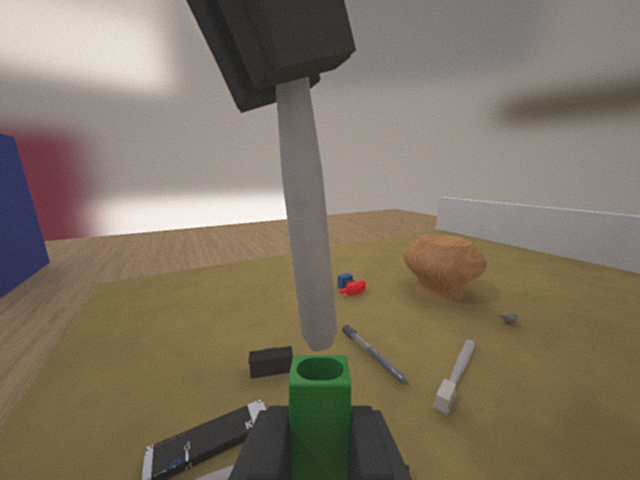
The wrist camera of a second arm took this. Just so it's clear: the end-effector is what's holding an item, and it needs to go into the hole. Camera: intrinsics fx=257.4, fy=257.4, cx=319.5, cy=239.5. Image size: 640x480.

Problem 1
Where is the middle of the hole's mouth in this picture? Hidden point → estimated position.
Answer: (320,368)
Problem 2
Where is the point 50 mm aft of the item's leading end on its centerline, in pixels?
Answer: (298,136)
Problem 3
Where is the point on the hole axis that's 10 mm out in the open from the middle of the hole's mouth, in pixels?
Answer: (320,333)
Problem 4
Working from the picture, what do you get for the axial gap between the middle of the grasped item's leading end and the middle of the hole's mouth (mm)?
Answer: 9 mm
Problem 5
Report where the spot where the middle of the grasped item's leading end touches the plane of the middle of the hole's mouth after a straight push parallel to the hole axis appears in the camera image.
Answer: (321,378)
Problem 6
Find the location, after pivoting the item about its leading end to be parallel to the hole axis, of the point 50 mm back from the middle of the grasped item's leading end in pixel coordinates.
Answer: (321,136)
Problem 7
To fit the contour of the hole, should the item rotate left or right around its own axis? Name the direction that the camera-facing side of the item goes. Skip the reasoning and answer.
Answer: Left
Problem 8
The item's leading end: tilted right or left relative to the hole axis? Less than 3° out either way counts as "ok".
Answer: Right
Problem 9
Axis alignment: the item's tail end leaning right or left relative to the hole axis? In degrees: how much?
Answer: Left, 5.8°
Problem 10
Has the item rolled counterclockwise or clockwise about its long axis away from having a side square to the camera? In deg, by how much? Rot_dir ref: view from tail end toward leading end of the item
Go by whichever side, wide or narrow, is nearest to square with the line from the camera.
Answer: Counterclockwise, 18.3°
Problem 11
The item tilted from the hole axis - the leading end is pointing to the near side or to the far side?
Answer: Far side
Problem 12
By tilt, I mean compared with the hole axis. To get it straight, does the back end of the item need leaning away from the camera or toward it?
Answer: Away from the camera
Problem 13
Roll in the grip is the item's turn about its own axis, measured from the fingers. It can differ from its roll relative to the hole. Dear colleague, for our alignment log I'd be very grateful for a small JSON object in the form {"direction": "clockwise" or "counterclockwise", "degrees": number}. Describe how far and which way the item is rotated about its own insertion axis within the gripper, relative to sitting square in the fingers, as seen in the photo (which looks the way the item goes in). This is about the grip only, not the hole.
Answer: {"direction": "clockwise", "degrees": 11.7}
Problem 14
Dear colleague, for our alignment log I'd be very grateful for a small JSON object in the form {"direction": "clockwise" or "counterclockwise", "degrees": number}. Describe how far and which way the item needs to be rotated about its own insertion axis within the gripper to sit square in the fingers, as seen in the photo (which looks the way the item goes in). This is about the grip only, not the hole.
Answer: {"direction": "counterclockwise", "degrees": 11.7}
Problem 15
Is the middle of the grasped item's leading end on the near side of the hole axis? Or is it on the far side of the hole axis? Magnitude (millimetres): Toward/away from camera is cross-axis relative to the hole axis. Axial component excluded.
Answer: Near side, 4 mm
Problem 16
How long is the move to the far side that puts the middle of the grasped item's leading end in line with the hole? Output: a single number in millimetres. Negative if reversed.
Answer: 4
